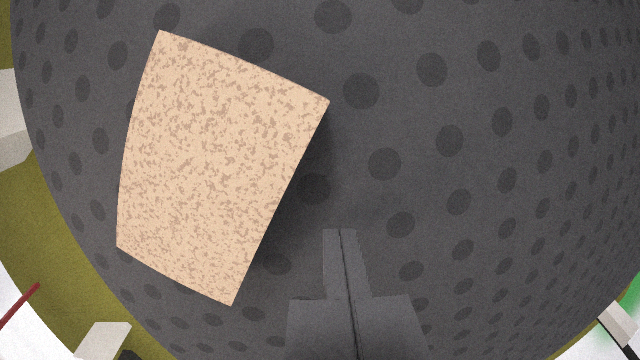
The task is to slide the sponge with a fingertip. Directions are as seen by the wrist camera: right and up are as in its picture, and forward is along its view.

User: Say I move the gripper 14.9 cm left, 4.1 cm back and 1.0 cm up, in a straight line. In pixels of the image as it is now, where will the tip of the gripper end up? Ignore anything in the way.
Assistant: [46, 212]

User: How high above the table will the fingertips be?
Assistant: 4.5 cm

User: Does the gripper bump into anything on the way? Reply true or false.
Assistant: true
